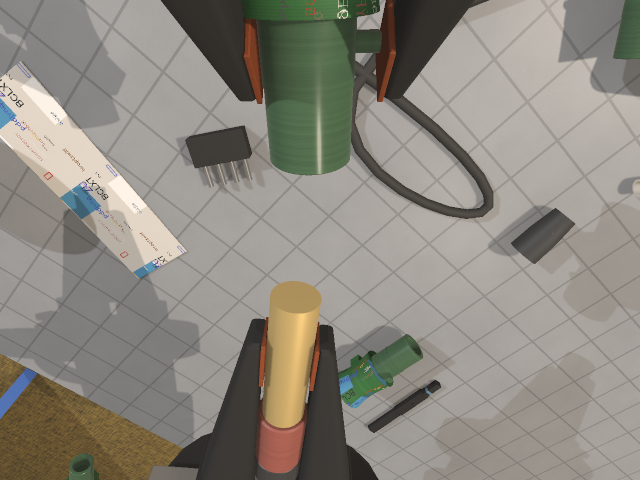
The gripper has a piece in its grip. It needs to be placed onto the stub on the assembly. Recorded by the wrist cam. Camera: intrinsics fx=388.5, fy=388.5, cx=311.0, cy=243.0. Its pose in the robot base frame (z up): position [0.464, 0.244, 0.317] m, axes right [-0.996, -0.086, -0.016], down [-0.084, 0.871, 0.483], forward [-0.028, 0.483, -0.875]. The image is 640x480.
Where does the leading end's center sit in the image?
(310, 157)
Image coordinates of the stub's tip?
(296, 296)
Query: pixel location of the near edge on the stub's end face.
(294, 313)
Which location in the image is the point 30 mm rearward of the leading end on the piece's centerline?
(306, 18)
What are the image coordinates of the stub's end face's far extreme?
(297, 281)
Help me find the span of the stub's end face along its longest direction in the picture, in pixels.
51 px
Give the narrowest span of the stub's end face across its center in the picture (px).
32 px
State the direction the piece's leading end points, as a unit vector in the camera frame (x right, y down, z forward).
[0.02, 0.80, 0.60]
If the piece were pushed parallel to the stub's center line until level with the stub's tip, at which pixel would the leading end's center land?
(297, 270)
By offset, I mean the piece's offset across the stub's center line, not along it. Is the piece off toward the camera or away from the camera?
away from the camera
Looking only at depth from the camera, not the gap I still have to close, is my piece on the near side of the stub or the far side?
It's on the far side.
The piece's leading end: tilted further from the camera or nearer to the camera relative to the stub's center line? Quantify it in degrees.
further, 6°
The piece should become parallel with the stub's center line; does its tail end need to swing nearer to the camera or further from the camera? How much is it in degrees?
further, 6°
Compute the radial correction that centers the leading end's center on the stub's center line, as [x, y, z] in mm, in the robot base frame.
[-0.2, 0.4, 11.9]
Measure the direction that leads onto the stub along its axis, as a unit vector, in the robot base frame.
[0.02, 1.00, -0.03]
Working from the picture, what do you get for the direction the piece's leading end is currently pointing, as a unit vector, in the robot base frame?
[-0.10, 0.99, -0.13]
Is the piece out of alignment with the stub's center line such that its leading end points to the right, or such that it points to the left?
right
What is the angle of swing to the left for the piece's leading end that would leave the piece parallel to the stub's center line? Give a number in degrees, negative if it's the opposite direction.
7
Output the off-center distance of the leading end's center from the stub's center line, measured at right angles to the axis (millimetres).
11.9 mm
